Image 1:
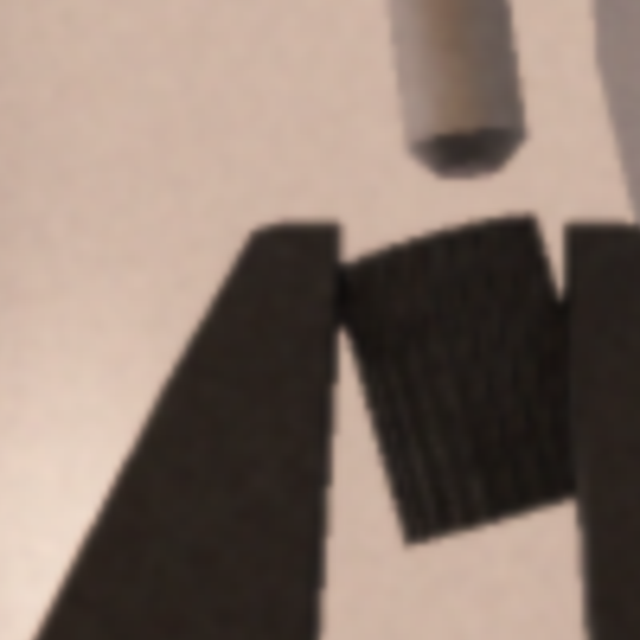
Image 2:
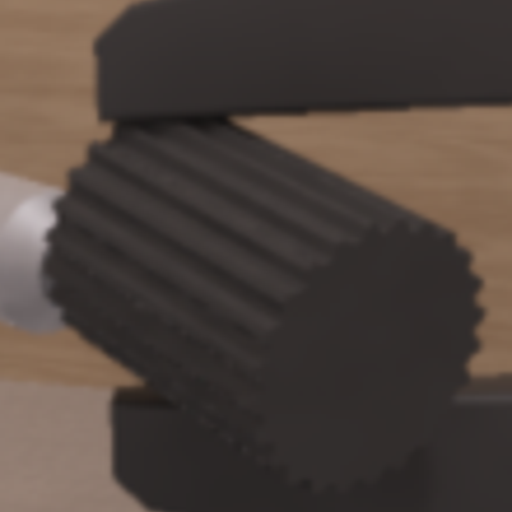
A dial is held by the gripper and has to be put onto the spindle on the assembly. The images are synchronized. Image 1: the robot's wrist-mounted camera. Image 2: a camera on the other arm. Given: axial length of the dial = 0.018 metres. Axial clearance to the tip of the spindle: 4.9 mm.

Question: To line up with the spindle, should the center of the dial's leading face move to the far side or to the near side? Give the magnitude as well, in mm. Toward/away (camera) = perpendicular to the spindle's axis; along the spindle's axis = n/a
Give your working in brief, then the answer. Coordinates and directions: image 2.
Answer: Image 2: leading end at (153,228), spindle at (71,269)
Image 1: leading end at (433,245), spindle at (470,171)
Let g be the gap along the axis, d the offset away from image 2's camera, and s the offset downward in image 2
s ≈ -3.5 mm
In image 2 it looks 3.5 mm out along the axis: 0.63 g + 0.78 d + 0.02 s = 3.5
In image 1 it looks 4.4 mm out along the axis: 0.98 g - 0.2 d + 0.08 s = 4.4
Solving: g = 4.9 mm, d = 0.6 mm
So: 0.6 mm to the near side

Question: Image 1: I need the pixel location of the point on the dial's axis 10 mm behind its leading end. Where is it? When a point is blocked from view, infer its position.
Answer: (475,392)

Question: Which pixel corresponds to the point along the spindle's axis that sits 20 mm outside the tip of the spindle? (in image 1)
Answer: (508,471)

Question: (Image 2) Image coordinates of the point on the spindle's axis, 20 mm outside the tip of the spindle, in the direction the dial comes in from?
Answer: (319,351)

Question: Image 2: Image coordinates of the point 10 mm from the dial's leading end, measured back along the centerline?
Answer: (265,295)

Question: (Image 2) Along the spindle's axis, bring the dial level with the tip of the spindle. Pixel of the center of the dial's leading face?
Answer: (97,212)

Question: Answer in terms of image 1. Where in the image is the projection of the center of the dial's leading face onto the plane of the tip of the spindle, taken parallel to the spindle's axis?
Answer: (424,171)

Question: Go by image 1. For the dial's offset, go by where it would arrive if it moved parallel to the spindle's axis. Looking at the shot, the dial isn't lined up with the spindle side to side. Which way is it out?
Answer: Left

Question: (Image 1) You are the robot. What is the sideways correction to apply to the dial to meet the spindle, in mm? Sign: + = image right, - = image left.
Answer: +3.0 mm
